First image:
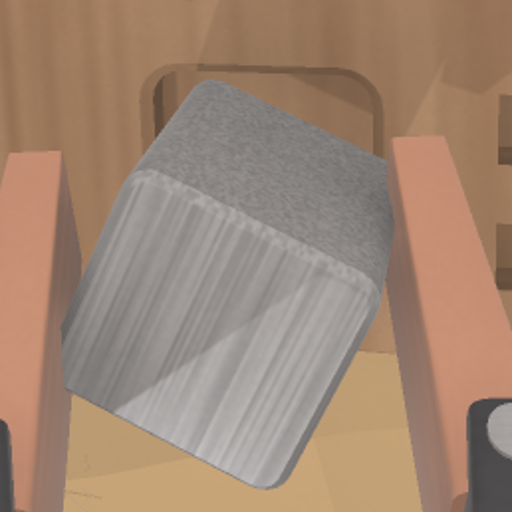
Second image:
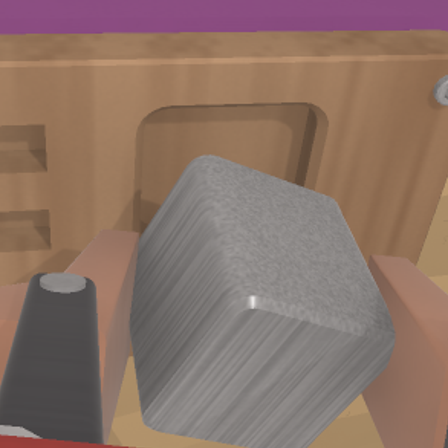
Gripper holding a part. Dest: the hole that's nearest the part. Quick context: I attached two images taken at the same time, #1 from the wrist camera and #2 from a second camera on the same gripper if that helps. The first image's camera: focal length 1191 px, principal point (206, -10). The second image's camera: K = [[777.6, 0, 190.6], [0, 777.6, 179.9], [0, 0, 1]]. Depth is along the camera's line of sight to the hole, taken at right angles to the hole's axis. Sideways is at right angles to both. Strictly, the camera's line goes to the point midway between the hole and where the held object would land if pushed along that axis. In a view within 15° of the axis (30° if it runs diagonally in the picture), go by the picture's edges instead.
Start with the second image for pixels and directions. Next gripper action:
Twist the part 25.2° counterclockwise, as seen from its tail end. Move the part 0.23 cm right. Then push it straight in.
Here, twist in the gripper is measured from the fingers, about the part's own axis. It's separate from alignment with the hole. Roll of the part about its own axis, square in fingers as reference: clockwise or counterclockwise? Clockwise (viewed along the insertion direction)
Clockwise
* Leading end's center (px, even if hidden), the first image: (260, 211)
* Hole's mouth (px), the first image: (261, 181)
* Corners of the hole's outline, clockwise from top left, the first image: (148, 73), (371, 80), (373, 290), (159, 275)
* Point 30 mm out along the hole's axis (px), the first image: (206, 302)
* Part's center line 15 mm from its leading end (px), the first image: (233, 274)
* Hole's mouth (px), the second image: (227, 183)
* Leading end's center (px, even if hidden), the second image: (227, 235)
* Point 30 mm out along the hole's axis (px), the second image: (273, 327)
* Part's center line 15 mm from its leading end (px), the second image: (250, 311)
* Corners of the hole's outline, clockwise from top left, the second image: (145, 114), (324, 109), (295, 240), (139, 250)
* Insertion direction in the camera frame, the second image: [-0.16, -0.62, 0.77]
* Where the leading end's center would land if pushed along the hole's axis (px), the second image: (214, 189)
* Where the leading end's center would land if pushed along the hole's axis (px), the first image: (276, 174)
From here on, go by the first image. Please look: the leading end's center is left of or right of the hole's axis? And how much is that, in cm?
0.14 cm right
